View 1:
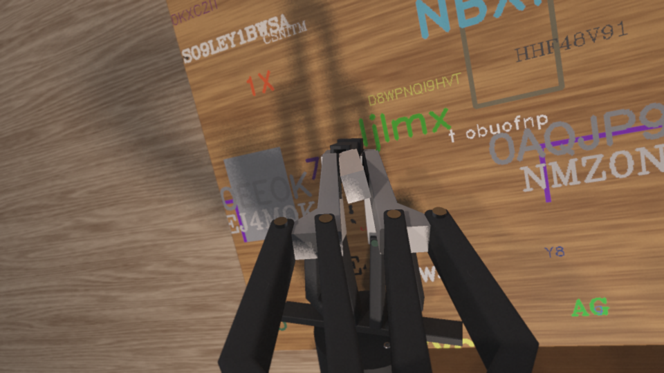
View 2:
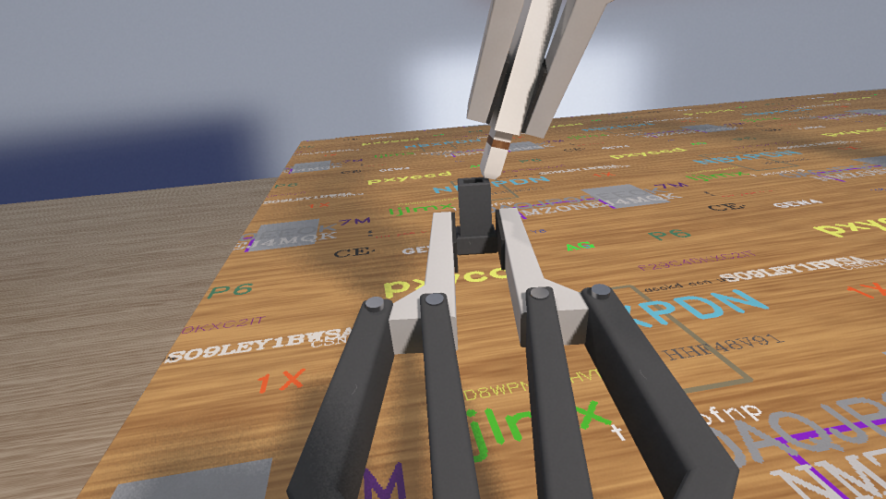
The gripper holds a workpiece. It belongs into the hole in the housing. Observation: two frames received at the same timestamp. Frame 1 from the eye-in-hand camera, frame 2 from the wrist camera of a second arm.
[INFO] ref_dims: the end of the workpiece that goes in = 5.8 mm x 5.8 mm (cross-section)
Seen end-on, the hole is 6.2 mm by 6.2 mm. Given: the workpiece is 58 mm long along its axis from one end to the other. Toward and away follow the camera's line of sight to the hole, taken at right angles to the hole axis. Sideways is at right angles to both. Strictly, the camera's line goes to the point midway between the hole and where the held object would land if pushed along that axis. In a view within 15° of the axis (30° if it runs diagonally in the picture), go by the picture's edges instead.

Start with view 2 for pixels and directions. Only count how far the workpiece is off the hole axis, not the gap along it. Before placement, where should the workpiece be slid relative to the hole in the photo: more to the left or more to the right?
It should be slid more to the left.
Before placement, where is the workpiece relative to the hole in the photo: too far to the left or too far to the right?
It's too far to the right.
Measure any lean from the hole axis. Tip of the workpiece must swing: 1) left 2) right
2
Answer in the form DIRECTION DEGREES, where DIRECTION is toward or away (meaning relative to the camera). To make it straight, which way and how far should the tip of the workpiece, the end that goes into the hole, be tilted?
toward 4
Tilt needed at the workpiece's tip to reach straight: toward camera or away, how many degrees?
Toward, 4°
